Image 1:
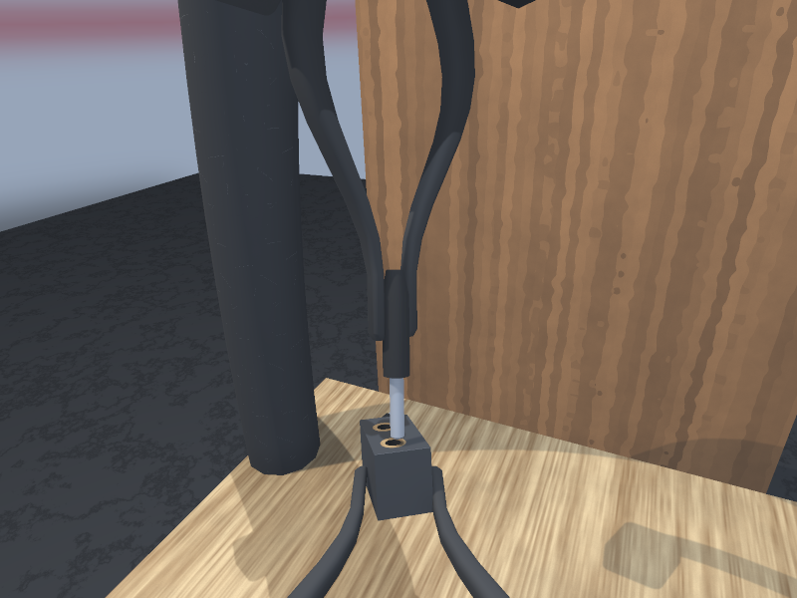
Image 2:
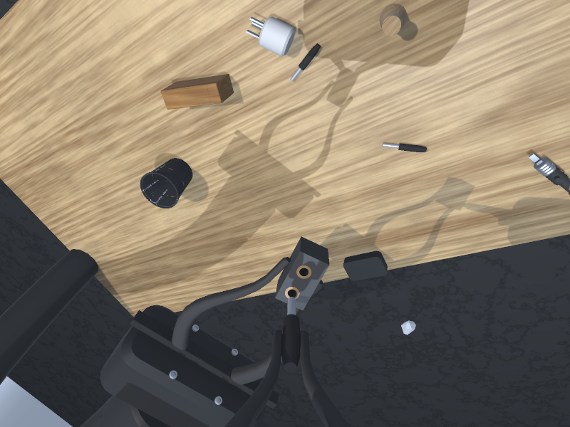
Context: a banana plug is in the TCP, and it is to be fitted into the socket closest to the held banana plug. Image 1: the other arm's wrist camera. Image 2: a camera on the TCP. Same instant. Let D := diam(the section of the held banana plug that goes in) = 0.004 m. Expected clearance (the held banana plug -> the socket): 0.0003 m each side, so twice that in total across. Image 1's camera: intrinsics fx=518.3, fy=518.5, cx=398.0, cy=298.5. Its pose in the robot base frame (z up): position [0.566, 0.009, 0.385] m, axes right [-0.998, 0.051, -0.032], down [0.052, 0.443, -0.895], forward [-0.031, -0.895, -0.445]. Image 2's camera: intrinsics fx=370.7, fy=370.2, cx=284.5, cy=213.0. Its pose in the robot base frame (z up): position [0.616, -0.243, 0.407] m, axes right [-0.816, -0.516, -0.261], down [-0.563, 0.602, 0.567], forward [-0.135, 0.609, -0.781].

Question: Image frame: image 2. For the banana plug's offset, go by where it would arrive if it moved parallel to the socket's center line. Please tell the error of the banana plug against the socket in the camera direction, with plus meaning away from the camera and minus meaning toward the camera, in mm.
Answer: +2.4 mm

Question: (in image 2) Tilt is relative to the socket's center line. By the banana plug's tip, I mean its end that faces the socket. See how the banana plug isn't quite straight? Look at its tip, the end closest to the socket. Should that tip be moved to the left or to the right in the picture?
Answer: Right
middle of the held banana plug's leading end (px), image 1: [397, 437]
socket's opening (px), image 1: [393, 442]
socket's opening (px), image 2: [292, 293]
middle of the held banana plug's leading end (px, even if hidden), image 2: [291, 299]
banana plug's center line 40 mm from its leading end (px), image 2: [290, 354]
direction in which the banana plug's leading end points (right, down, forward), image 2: [0.03, -0.33, 0.94]
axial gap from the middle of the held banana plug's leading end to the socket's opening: 2.2 mm
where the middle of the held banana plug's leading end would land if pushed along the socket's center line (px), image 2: [292, 297]
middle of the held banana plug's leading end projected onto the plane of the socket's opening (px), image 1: [397, 445]
